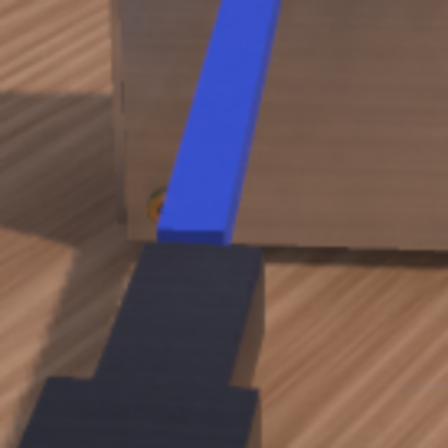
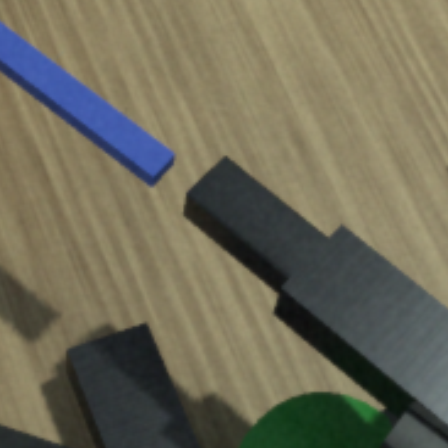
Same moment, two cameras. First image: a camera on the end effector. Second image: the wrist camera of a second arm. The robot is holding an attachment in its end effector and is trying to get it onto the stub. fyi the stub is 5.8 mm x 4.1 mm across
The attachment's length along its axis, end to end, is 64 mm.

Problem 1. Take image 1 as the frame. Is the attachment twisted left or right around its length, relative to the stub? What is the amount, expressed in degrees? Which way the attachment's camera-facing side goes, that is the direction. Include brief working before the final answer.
Across its leading end, its midline runs from [144, 283] to [265, 289]
Matched to the stub, that would run from [144, 283] to [265, 289]
So it's rolled about 0°
Answer: 0°
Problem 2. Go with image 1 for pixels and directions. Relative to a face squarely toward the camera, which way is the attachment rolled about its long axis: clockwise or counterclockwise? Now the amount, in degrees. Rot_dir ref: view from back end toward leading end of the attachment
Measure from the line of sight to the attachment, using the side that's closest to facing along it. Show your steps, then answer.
Across its leading end, its midline runs from [144, 283] to [265, 289]
Square to the camera, that would run from [146, 268] to [263, 304]
So it's rolled about 16° counterclockwise
Answer: Counterclockwise, 16°
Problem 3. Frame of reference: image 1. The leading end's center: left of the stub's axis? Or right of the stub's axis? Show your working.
Leading end at [204, 286], stub at [190, 250]
Gap along the axis ≈ 6.7 mm
Pushed straight on, it lands at [214, 244]
Its miss has a component of 21.6 px right
Scale that way ≈ 11.7 px/mm
Offset = 21.6 / 11.7 = 1.8 mm
Answer: Right
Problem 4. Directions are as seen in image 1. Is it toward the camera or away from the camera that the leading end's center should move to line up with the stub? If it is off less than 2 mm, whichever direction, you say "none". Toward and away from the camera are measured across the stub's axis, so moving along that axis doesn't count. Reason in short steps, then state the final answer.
Image 1: leading end at [204, 286], stub at [190, 250]
Image 2: leading end at [203, 185], stub at [163, 170]
Let g be the gap along the axis, d the offset away from image 1's camera, and s the offset to the right in image 1
s ≈ 1.9 mm
In image 1 it looks 2.6 mm out along the axis: 0.52 g + 0.85 d - 0.01 s = 2.6
In image 2 it looks 6.6 mm out along the axis: 0.97 g + 0.19 d + 0.14 s = 6.6
Solving: g = 6.7 mm, d = -1.0 mm
Answer: none
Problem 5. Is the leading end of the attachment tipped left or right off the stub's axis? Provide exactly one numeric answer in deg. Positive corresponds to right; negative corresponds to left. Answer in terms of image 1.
2
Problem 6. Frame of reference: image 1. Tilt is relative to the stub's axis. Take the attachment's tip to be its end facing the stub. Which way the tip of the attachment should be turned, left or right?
It should be turned to the left.
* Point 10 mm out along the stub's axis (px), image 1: [175, 314]
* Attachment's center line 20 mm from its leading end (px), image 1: [160, 429]
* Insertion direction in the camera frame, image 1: [0.04, -0.35, 0.94]
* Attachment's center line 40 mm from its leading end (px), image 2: [396, 342]
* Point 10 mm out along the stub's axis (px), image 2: [210, 206]
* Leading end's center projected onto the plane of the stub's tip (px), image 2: [171, 161]
